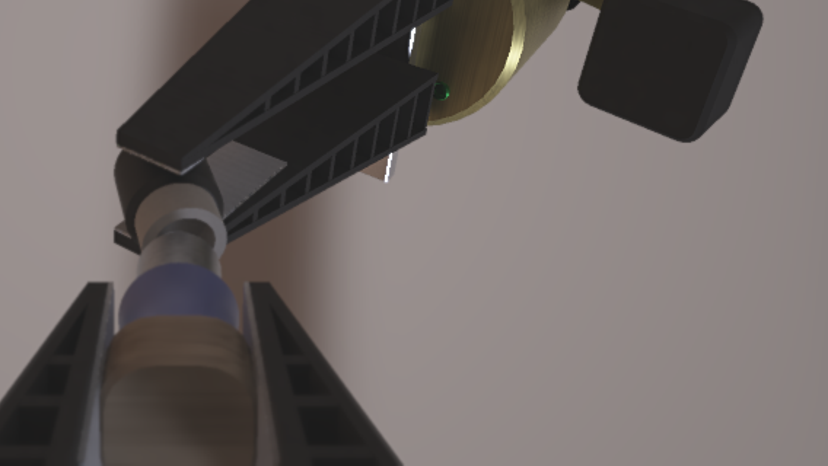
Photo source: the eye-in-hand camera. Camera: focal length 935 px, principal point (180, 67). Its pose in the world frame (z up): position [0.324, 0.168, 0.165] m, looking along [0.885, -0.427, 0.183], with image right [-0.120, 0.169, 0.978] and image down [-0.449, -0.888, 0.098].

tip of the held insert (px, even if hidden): (178, 256)
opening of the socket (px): (184, 243)
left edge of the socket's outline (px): (154, 253)
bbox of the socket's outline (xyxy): [153, 218, 215, 269]
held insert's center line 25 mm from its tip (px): (178, 327)
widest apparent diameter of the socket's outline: 63 px
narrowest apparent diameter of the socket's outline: 49 px
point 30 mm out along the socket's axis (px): (228, 377)
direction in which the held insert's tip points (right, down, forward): [0.00, -0.19, 0.98]
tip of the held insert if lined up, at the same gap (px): (189, 257)
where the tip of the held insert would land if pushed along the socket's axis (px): (174, 243)
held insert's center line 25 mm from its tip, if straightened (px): (214, 369)
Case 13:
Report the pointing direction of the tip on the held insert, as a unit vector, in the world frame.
[0.96, -0.25, 0.16]
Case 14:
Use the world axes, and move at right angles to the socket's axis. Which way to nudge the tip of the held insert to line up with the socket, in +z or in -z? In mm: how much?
2 mm +z
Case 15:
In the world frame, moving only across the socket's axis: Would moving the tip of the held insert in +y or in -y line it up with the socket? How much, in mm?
0 mm
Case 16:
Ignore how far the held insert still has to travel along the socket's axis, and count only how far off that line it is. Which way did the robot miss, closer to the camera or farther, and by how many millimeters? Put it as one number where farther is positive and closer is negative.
-1 mm
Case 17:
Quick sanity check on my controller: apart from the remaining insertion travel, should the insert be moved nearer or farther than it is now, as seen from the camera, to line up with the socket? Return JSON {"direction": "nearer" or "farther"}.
{"direction": "farther"}
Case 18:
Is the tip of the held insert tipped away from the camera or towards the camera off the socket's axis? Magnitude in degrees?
19 degrees away
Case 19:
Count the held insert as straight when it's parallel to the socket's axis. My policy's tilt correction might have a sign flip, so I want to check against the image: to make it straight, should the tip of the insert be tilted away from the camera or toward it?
The tip should be tilted toward the camera.
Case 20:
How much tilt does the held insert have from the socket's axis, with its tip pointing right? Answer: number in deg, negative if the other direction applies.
7
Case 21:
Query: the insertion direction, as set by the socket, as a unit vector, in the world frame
[1.00, 0.00, -0.08]
